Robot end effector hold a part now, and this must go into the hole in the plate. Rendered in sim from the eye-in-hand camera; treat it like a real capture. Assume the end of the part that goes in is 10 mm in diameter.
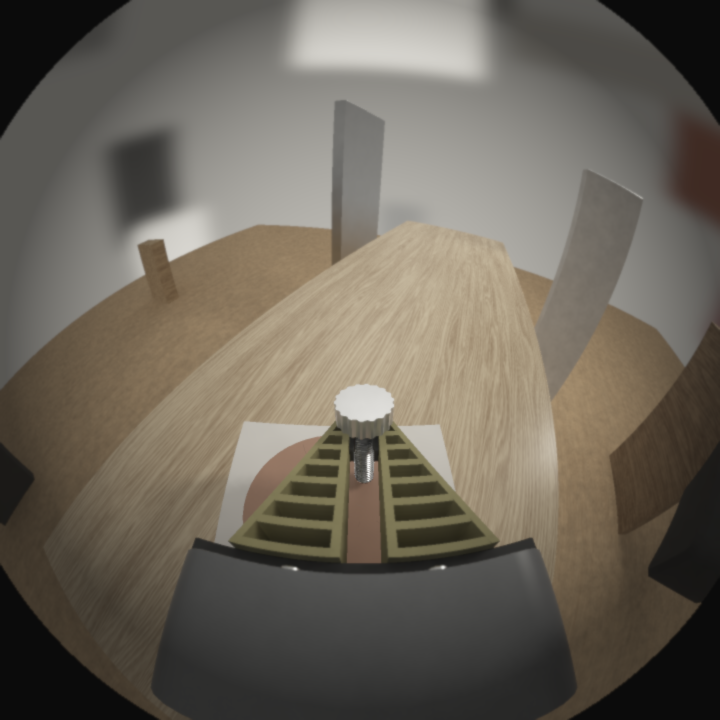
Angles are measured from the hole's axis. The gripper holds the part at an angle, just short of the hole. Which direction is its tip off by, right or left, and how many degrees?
Right, 4 degrees
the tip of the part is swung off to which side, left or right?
right
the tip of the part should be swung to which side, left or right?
left
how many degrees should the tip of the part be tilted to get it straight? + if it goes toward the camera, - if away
-11°
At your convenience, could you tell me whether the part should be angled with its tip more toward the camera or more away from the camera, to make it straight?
Away
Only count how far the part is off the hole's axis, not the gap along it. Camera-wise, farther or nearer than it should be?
Nearer
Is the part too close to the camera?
Yes.
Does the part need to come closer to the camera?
No.
